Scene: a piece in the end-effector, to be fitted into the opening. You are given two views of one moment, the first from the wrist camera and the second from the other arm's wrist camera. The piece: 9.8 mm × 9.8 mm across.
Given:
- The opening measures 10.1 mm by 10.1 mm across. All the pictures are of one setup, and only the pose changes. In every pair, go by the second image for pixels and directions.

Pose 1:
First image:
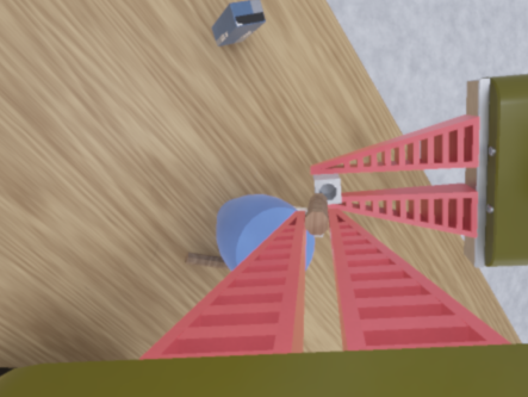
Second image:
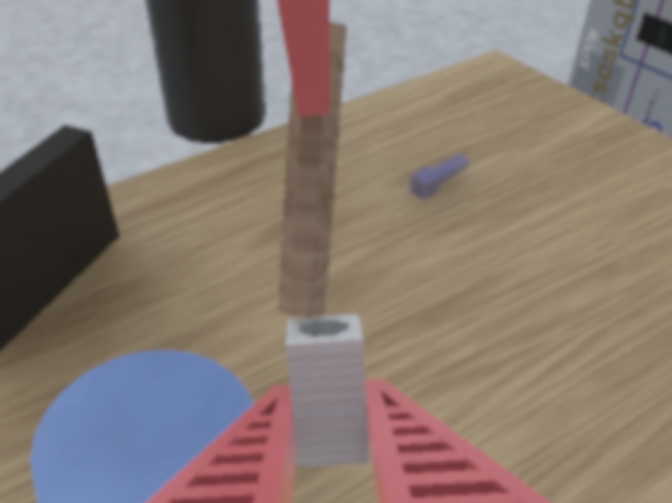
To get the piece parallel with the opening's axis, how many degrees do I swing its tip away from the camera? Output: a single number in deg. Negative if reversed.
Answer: 2
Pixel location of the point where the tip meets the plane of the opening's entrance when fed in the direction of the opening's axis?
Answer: [302, 319]
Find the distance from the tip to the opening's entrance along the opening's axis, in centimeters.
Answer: 0.2 cm

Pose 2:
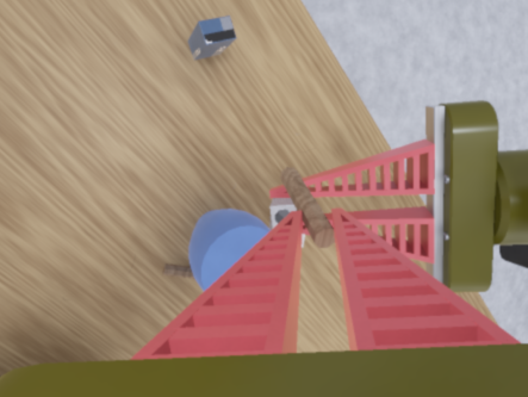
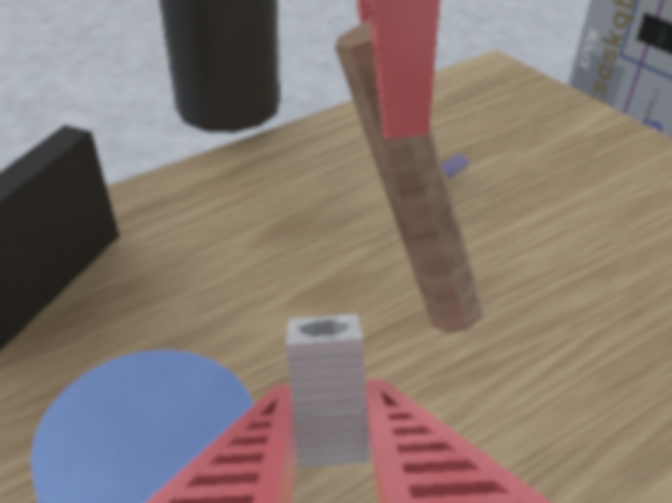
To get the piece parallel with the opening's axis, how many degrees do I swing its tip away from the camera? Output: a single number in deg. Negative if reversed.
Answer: -20
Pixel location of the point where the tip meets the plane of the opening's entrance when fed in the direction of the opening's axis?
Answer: [457, 326]
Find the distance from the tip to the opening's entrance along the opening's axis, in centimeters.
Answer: 0.2 cm

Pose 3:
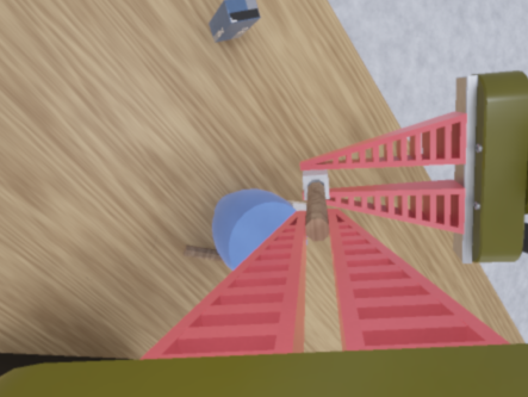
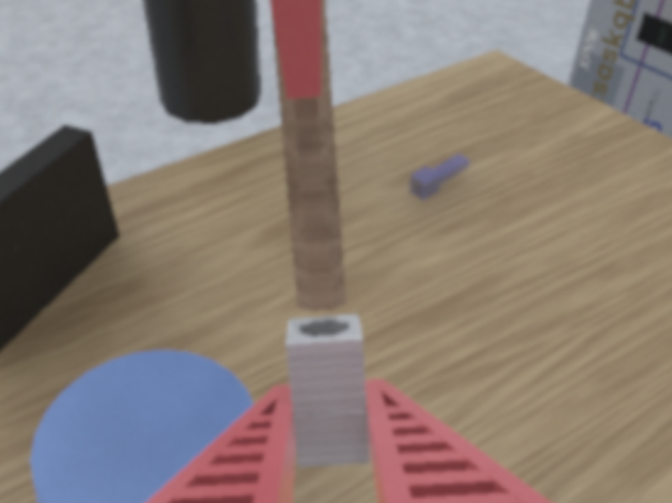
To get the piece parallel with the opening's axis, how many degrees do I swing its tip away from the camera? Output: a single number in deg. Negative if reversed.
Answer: 0
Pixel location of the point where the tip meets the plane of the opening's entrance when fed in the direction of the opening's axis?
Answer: [323, 327]
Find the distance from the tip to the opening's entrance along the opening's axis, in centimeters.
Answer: 0.5 cm

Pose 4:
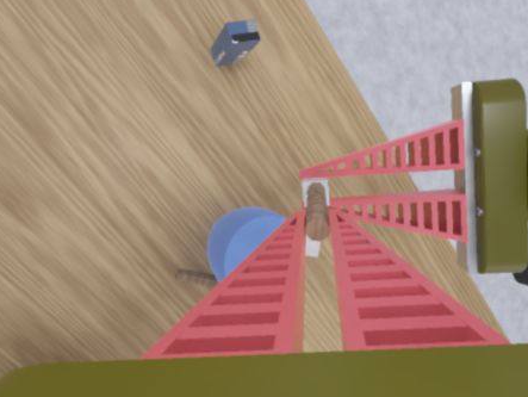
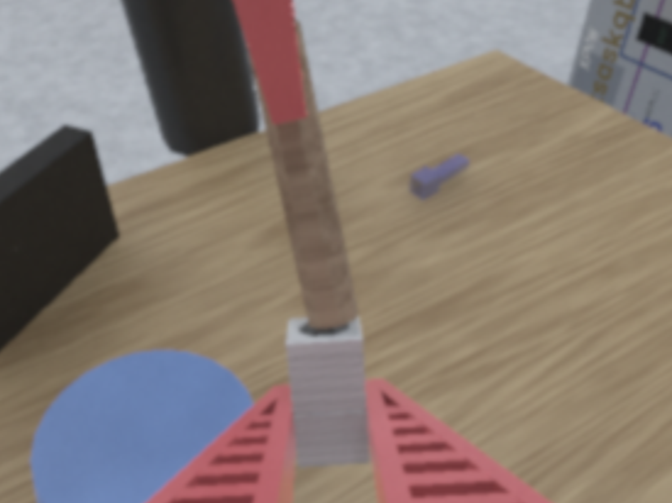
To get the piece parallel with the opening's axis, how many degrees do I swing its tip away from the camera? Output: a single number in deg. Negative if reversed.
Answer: 1
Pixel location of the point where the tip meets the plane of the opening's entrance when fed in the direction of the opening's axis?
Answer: [334, 327]
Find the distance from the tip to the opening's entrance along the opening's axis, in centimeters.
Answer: 0.2 cm

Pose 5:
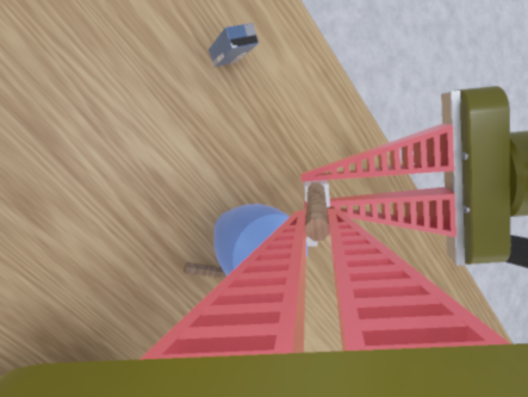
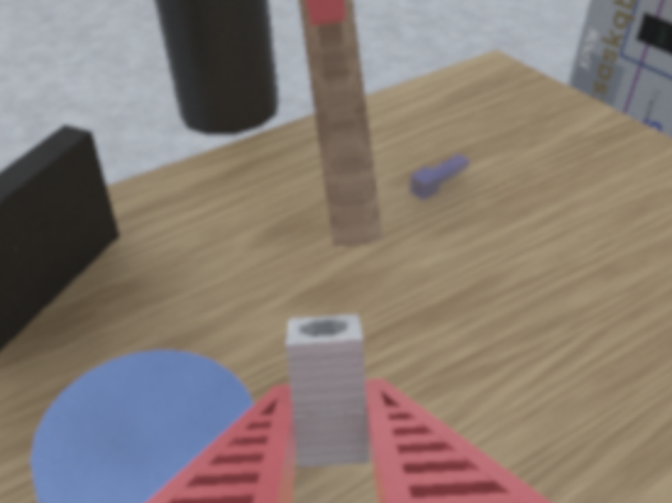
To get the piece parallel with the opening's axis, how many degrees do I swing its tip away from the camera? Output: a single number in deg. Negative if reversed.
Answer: 2
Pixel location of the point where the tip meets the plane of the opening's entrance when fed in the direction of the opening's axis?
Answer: [362, 323]
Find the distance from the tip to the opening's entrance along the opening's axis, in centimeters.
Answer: 1.7 cm

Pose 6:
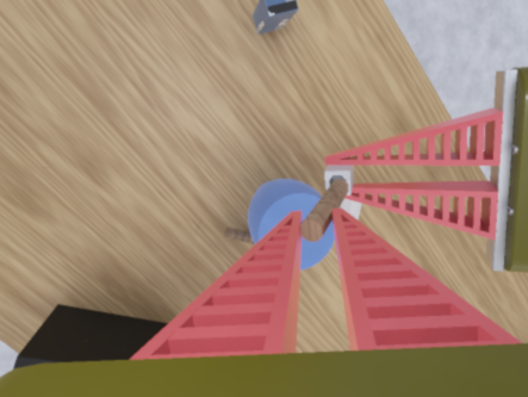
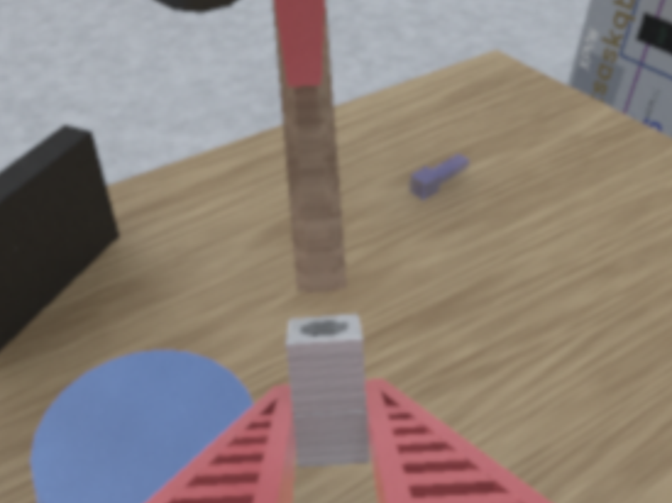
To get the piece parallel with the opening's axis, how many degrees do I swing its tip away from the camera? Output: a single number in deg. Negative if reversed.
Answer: 6
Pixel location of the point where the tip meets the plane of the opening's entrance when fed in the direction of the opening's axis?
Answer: [325, 331]
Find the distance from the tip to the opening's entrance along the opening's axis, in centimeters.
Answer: 0.9 cm
